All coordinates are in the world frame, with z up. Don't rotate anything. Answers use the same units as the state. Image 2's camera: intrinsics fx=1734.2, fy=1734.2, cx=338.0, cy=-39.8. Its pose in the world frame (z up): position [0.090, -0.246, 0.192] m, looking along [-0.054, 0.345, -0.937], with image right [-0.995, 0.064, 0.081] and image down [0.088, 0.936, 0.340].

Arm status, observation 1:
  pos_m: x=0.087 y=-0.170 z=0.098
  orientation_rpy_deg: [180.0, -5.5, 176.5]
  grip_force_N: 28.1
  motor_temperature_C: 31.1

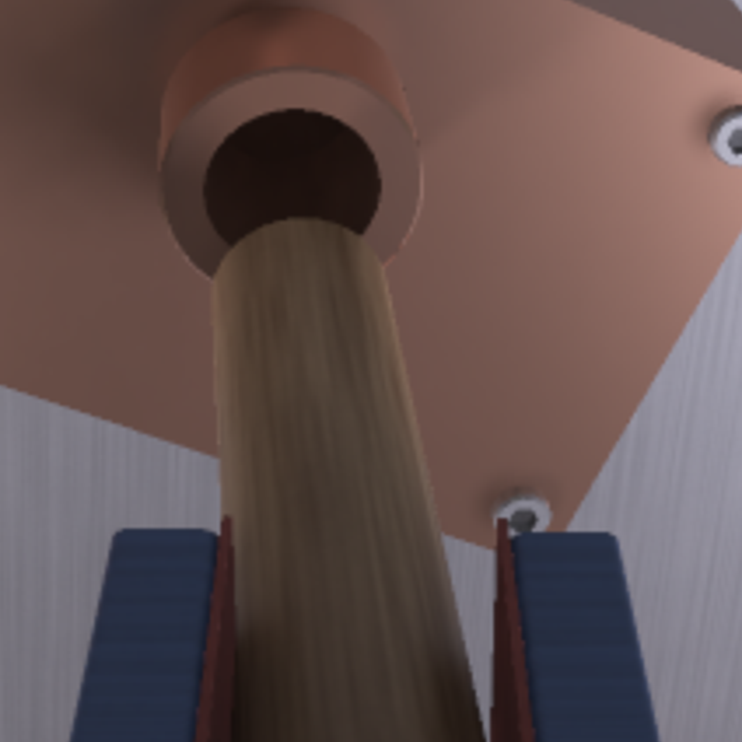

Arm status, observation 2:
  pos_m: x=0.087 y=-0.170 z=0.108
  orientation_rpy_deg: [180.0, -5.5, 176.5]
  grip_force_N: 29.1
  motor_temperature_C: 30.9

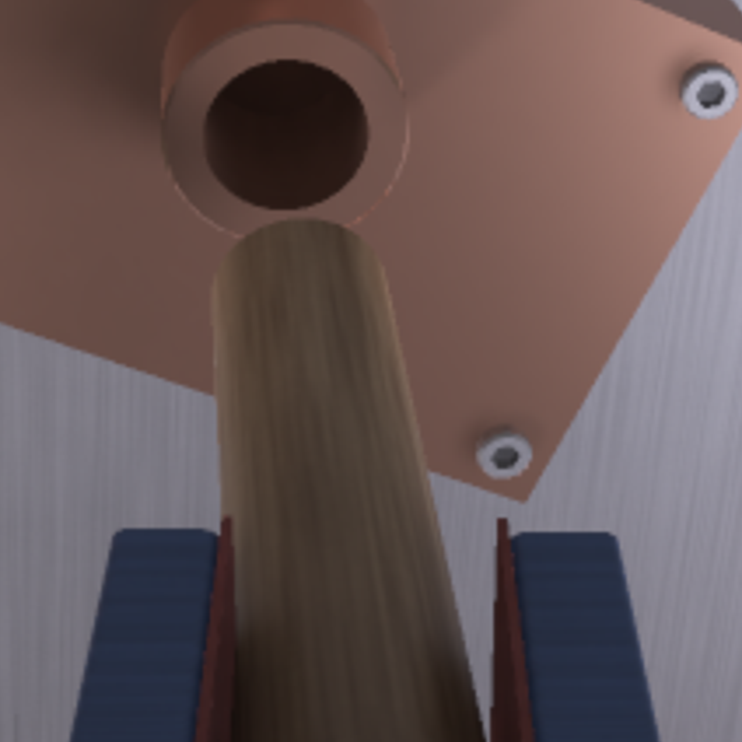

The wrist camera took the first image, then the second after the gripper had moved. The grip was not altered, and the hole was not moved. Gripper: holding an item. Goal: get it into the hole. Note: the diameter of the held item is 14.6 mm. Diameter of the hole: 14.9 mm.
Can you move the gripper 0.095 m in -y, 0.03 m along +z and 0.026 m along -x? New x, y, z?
x=0.061 y=-0.265 z=0.138
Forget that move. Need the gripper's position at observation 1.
x=0.087 y=-0.170 z=0.098
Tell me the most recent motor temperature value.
30.9 C
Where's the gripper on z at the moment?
0.108
